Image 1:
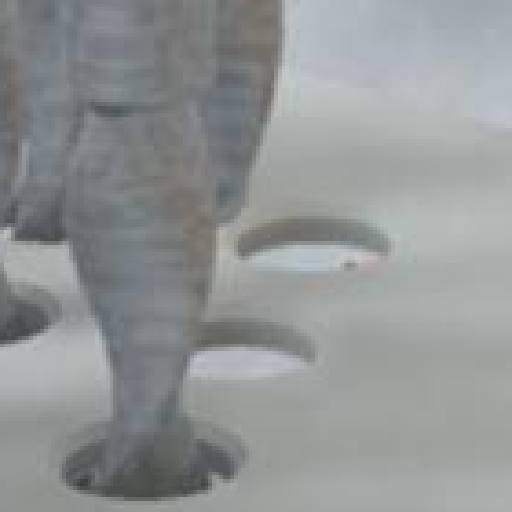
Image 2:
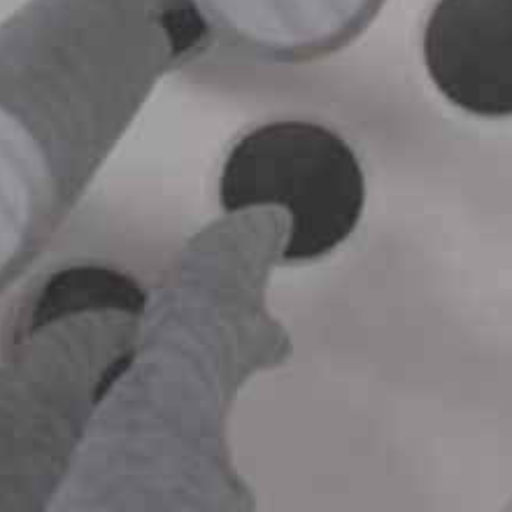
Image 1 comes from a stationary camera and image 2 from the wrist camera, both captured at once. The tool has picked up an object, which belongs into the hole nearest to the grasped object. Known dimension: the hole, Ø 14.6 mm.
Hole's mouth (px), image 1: (234, 340)
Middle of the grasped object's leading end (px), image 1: (213, 202)
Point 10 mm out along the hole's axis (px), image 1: (232, 236)
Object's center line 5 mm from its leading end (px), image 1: (212, 148)
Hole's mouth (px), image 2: (290, 196)
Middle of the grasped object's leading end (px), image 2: (241, 258)
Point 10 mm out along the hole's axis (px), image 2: (282, 223)
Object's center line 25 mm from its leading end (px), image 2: (211, 347)
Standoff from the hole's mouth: 14.7 mm
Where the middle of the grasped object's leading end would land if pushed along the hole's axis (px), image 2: (256, 216)
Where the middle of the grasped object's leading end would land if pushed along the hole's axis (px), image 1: (217, 357)

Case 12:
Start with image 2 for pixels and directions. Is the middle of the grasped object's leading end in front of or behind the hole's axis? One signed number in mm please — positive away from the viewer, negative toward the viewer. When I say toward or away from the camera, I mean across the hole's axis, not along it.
2.9

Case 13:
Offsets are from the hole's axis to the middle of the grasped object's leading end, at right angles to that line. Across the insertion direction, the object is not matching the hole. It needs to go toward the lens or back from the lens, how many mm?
Toward the lens, 2.9 mm.

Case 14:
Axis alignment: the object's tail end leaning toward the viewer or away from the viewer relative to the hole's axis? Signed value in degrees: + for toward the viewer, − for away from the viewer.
0

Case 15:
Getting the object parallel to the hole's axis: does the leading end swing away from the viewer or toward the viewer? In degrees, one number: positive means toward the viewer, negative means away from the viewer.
0

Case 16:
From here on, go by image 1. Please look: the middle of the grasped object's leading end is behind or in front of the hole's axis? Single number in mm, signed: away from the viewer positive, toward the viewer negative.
-3.6

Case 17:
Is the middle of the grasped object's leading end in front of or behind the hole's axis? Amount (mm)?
In front, 3.6 mm
